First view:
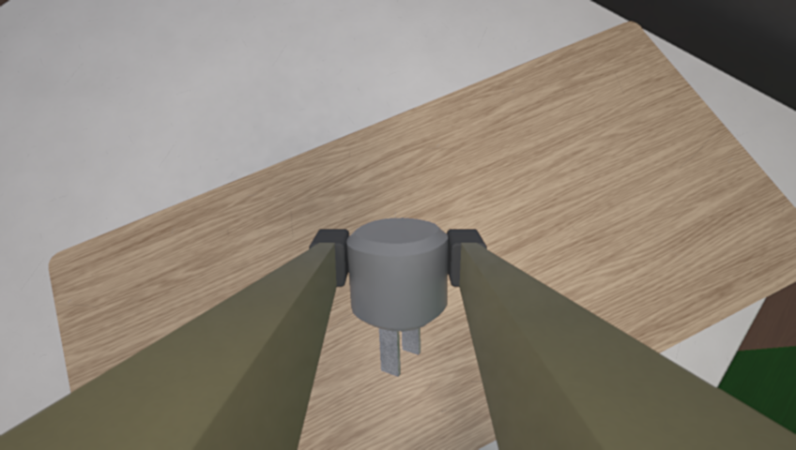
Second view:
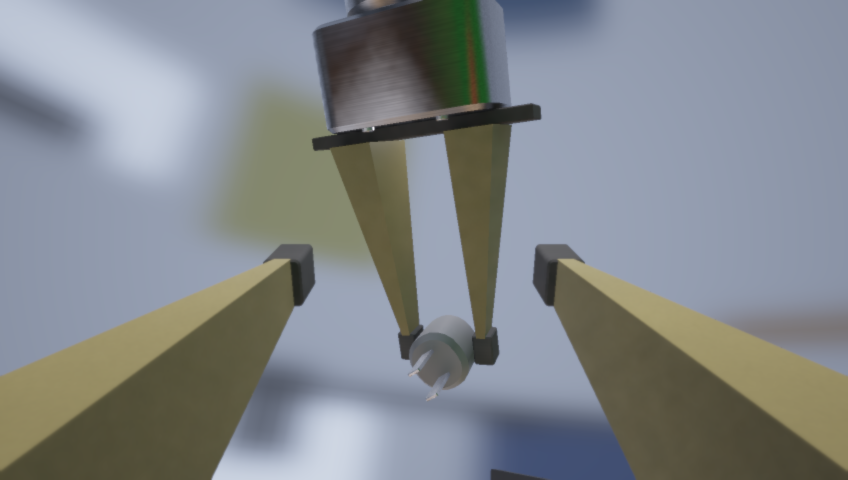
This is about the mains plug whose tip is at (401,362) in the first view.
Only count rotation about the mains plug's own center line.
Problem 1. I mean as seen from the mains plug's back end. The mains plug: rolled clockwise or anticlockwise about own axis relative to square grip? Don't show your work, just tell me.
Clockwise

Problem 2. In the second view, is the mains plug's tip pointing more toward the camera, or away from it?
Toward

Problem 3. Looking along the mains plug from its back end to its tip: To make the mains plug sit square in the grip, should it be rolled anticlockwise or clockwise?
Anticlockwise
